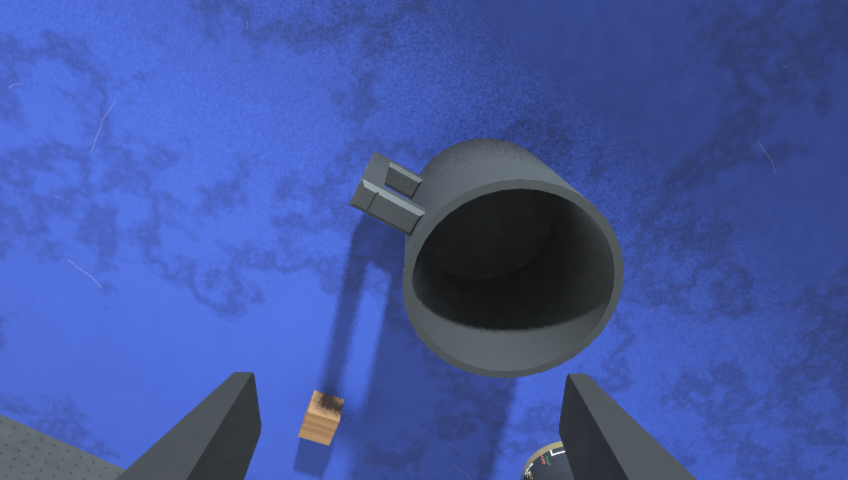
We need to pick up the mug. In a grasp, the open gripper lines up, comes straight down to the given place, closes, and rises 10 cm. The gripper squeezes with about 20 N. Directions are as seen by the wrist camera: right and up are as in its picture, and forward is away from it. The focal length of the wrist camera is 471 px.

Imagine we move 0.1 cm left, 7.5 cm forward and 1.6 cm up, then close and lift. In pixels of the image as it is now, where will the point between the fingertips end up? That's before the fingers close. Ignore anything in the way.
[413, 293]

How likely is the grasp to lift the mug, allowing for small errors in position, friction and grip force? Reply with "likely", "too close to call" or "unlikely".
unlikely

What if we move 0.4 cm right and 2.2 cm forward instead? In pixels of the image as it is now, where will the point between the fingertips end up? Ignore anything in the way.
[427, 373]

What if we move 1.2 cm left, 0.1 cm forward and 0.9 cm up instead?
[357, 360]

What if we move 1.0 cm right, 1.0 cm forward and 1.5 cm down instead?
[451, 446]
